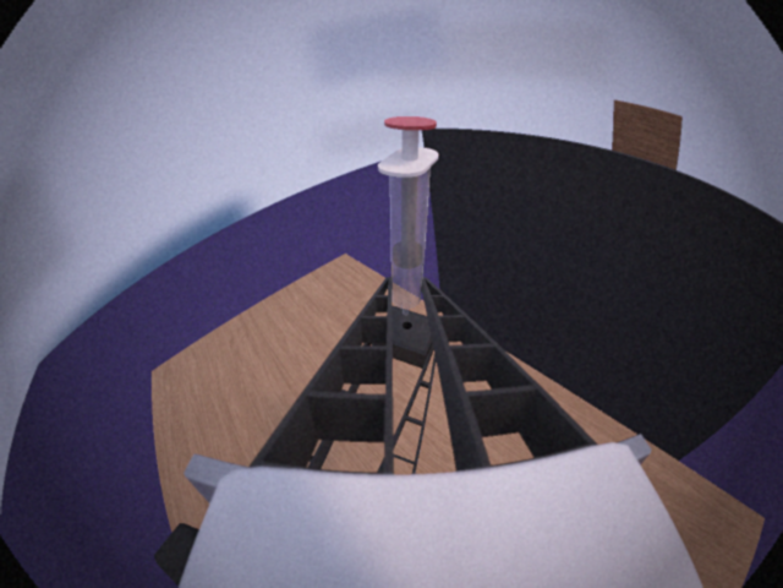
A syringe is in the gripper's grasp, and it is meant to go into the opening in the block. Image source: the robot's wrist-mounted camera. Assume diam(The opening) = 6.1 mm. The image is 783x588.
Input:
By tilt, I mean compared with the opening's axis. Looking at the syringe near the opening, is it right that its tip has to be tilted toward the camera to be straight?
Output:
Yes

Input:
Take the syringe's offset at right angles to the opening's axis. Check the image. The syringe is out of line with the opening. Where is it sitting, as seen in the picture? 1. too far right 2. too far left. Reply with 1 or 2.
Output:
2

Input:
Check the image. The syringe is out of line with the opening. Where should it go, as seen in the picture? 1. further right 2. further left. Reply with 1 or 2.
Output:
1
